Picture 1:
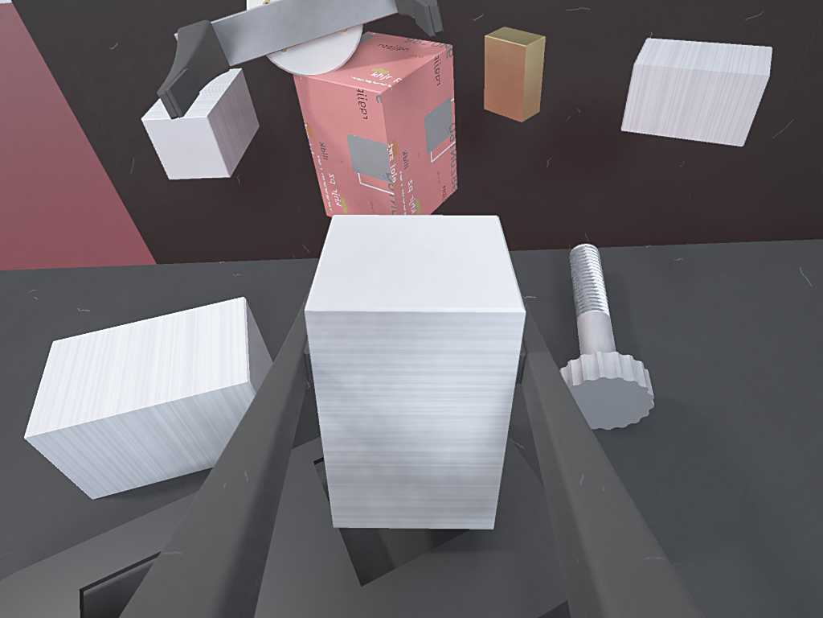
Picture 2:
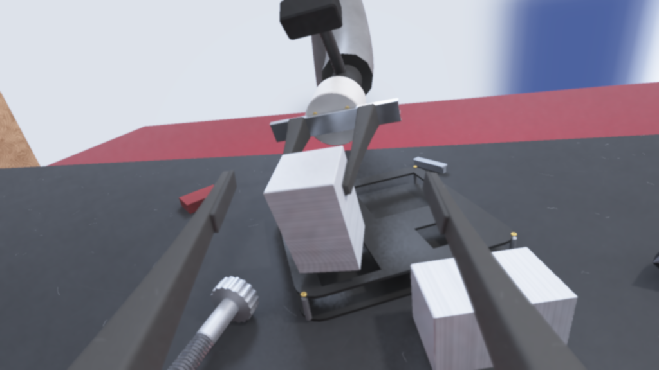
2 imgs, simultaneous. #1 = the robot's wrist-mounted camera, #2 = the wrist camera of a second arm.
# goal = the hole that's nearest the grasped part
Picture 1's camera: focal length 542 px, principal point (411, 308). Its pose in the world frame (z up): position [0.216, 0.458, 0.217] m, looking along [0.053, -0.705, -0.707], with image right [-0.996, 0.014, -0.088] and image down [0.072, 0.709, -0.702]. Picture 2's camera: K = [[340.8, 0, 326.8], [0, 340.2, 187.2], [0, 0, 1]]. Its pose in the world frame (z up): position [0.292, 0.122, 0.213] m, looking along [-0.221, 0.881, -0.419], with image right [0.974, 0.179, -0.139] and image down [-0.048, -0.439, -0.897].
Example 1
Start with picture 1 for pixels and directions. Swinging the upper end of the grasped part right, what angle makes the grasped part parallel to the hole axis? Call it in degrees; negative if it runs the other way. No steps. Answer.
-7

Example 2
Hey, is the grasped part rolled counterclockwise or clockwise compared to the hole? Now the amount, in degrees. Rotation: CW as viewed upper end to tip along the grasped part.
25° clockwise

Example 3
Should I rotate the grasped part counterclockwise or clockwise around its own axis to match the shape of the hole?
Counterclockwise

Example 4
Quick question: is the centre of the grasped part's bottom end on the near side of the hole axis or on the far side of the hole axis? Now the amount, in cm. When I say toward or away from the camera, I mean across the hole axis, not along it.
0.04 cm to the far side

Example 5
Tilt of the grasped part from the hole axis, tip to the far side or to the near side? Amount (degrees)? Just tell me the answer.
9° to the near side

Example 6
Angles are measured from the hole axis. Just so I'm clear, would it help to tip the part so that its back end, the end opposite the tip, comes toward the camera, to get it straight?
Yes
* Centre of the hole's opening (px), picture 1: (399, 487)
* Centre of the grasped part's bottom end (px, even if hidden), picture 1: (413, 465)
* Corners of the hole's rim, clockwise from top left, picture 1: (313, 461), (430, 408), (496, 515), (361, 587)
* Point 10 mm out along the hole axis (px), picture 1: (396, 474)
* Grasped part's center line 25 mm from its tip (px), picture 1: (414, 415)
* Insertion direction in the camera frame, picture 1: [0.09, 0.70, 0.71]
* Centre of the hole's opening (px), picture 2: (343, 260)
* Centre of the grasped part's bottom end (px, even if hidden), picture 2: (333, 249)
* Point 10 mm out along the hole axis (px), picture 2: (341, 250)
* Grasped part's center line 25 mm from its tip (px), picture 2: (326, 228)
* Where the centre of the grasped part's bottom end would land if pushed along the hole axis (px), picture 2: (335, 261)
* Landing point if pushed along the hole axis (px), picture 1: (416, 482)

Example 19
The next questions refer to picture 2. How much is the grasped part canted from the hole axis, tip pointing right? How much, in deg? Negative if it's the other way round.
8
